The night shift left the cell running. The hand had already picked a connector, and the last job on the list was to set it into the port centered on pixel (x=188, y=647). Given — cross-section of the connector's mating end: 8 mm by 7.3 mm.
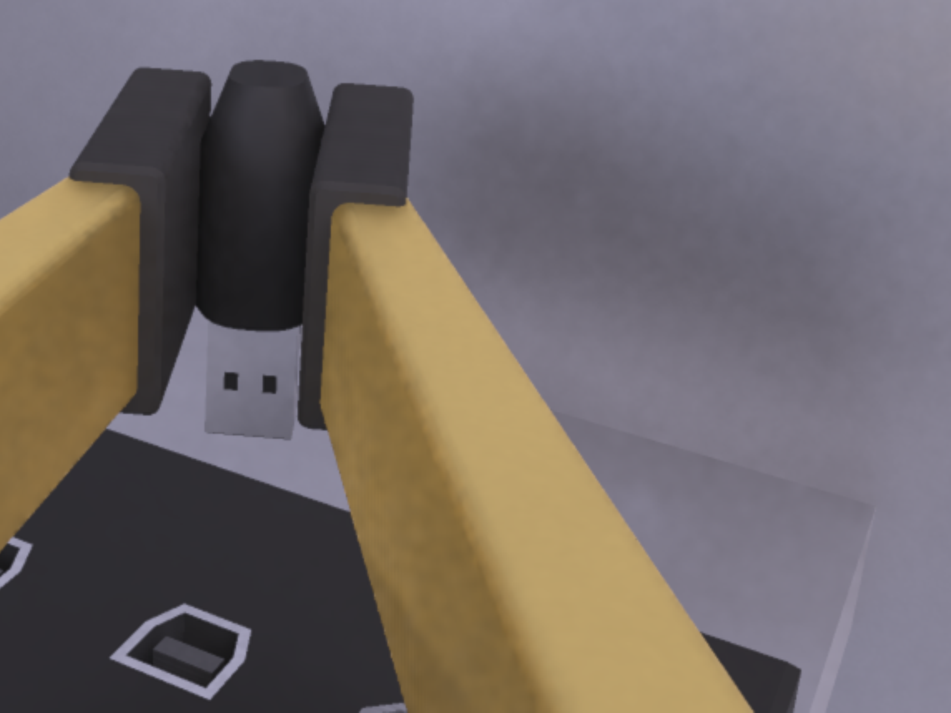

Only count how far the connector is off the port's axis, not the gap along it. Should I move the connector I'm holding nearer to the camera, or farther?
I should move it nearer.
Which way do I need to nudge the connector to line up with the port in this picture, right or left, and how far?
Left, 5.1 mm
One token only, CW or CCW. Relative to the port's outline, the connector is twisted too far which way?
CCW
